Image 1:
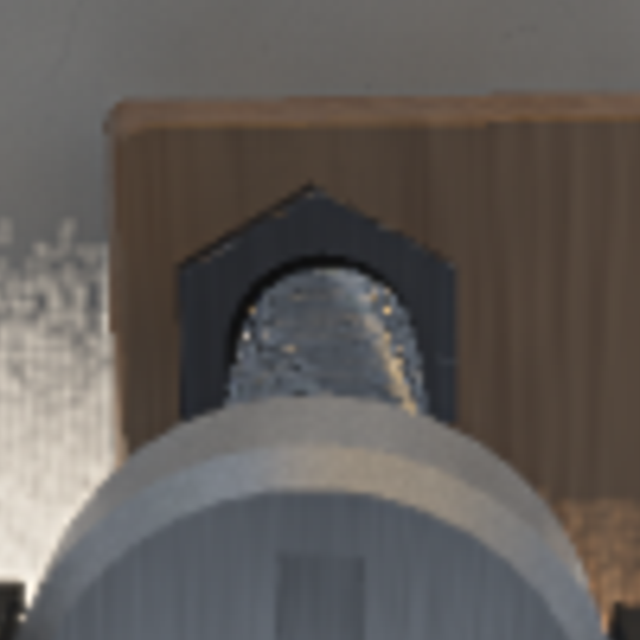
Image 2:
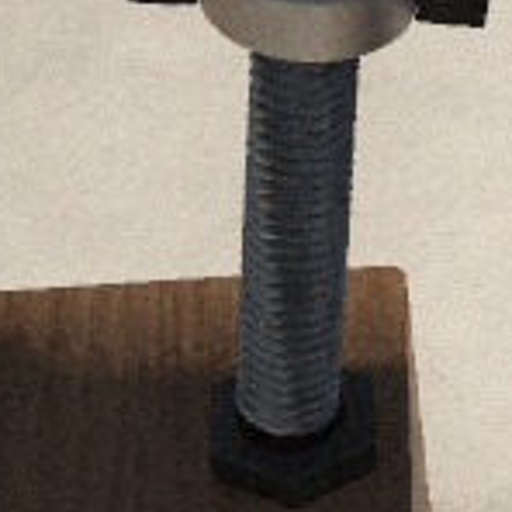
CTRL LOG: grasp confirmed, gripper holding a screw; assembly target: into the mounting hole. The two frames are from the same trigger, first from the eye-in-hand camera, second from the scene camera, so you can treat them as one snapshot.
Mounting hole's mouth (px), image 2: (290, 413)
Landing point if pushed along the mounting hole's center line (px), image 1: (324, 348)
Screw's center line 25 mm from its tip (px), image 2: (292, 303)
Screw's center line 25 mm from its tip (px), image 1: (325, 408)
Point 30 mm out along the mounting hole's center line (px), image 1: (359, 397)
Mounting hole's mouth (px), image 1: (321, 348)
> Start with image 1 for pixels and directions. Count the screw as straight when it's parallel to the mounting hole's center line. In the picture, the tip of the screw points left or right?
right
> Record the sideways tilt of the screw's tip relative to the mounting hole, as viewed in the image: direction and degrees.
Right, 7.9°
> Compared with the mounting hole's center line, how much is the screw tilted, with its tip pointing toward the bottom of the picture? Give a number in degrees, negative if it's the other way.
-3.6
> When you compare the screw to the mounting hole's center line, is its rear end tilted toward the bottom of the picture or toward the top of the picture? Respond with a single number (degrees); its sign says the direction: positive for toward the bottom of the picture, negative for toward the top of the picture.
3.6
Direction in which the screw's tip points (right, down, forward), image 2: [-0.09, 0.74, 0.67]
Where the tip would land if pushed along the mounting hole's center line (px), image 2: (288, 413)
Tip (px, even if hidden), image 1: (327, 351)
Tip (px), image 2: (287, 403)
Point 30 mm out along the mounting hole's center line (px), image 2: (274, 299)
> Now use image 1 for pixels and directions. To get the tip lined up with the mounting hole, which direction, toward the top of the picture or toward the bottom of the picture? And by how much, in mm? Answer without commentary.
0.0 mm
